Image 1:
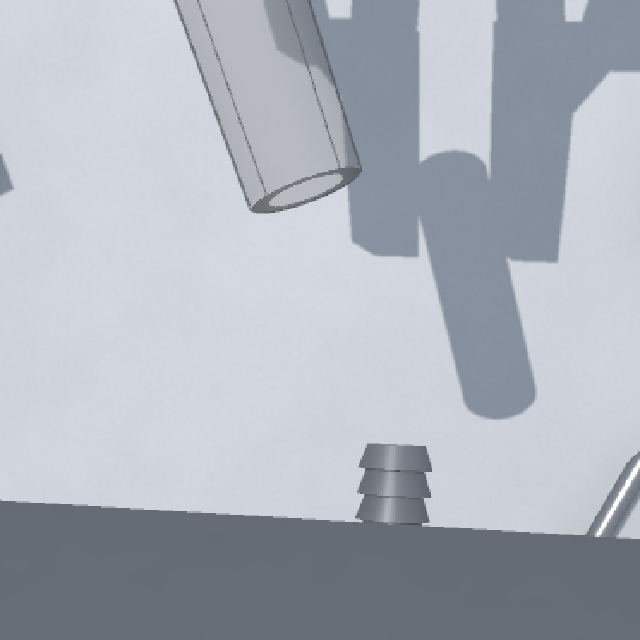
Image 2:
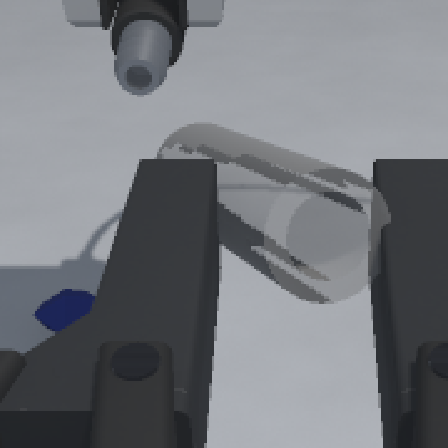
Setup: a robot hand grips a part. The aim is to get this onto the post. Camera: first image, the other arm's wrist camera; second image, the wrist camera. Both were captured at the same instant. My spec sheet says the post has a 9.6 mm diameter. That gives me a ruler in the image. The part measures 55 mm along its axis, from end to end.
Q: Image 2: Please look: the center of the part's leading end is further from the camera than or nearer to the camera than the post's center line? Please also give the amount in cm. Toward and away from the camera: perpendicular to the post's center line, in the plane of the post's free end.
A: 0.40 cm nearer
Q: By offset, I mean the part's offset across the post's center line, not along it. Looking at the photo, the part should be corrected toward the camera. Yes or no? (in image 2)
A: No
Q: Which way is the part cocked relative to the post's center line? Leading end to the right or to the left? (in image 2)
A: Left
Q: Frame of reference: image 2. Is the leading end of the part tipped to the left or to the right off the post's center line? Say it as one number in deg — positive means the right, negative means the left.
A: -14
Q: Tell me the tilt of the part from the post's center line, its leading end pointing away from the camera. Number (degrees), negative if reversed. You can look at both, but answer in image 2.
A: 30
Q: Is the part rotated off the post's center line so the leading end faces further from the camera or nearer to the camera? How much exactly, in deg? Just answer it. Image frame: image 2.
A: 30 degrees further
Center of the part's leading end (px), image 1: (305, 190)
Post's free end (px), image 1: (396, 445)
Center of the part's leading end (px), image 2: (201, 171)
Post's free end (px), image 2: (138, 77)
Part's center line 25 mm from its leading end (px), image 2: (248, 195)
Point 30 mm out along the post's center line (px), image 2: (117, 173)
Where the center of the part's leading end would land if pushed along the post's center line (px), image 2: (212, 71)
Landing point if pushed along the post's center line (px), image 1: (292, 439)
